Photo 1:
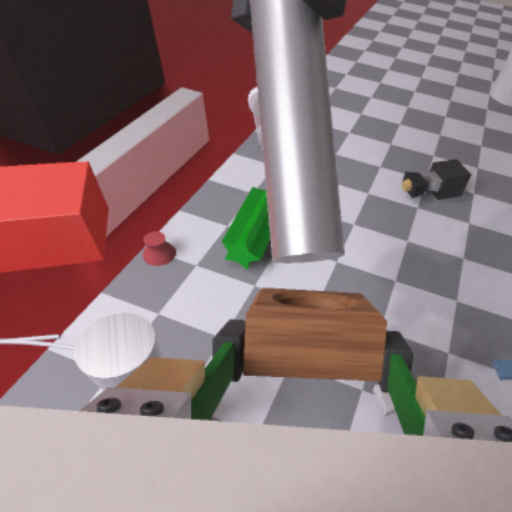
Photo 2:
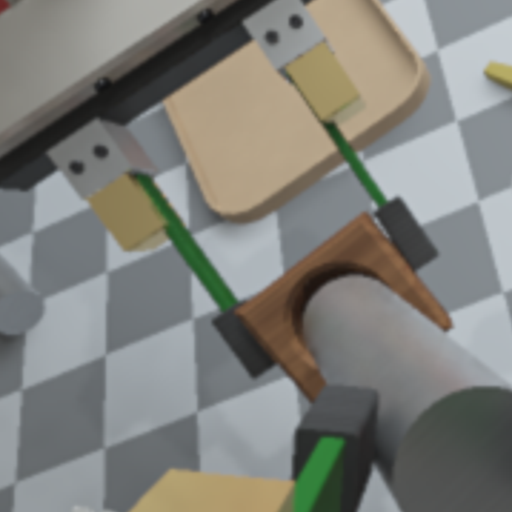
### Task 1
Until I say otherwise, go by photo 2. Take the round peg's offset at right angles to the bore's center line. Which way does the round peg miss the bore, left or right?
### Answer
right
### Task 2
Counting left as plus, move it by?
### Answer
4.5 mm
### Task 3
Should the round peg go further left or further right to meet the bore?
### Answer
left
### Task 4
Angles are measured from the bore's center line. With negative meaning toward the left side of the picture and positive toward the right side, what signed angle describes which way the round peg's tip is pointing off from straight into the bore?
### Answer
-14°
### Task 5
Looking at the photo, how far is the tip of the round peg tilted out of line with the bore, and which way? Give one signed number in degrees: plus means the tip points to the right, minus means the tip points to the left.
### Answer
-14°
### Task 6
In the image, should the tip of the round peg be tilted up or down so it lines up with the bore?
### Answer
down
